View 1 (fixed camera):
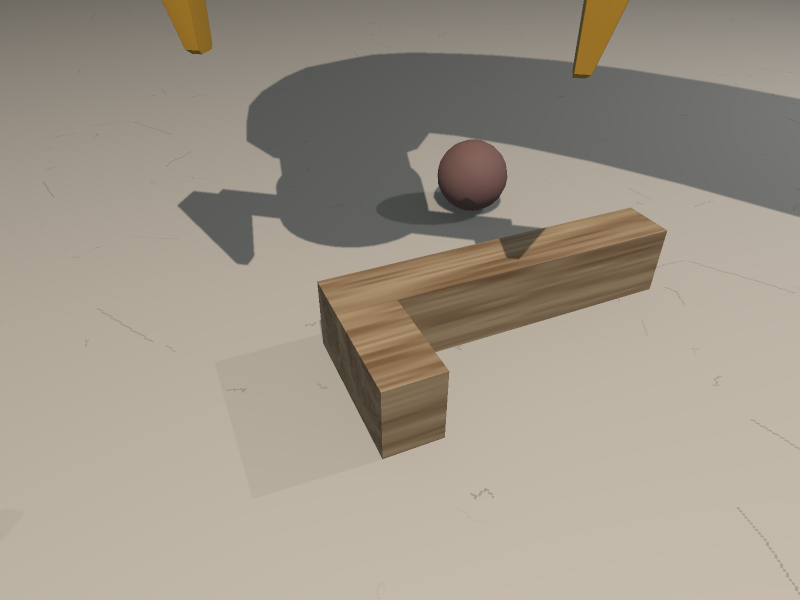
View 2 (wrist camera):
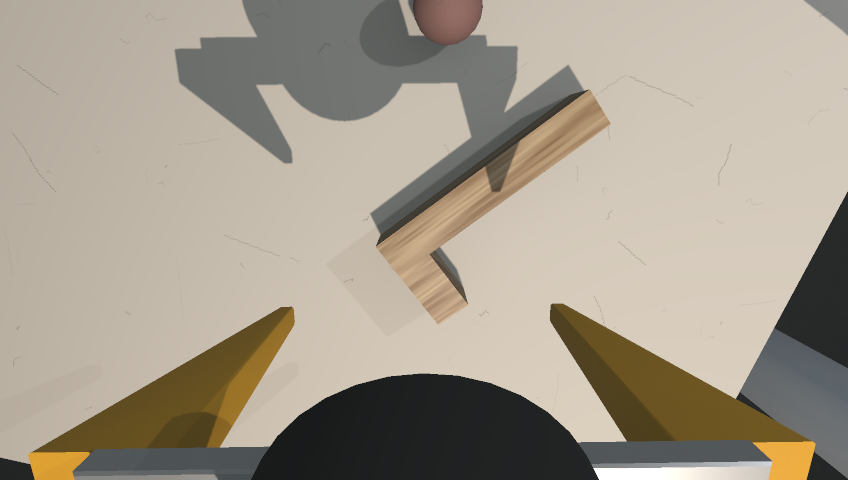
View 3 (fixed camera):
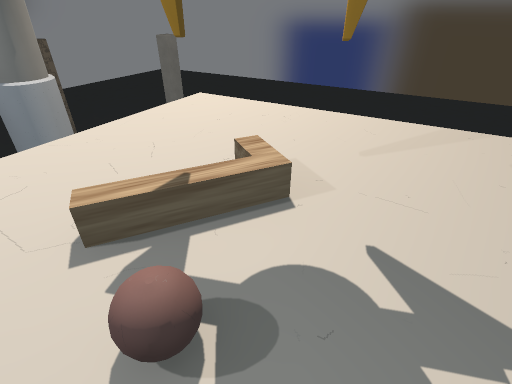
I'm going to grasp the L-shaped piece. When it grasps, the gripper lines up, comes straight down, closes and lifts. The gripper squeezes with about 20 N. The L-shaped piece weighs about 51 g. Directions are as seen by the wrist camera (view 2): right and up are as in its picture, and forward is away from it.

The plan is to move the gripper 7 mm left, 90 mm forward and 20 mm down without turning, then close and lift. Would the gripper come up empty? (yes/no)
yes

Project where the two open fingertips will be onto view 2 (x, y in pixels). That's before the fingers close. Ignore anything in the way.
(330, 321) and (489, 319)

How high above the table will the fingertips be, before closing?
15 mm

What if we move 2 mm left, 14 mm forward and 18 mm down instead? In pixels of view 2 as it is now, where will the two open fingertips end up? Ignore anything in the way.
(299, 355) and (533, 352)

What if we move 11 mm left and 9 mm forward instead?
(273, 310) and (514, 307)

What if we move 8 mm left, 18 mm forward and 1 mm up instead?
(288, 304) and (516, 302)

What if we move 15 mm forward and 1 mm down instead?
(306, 311) and (538, 308)
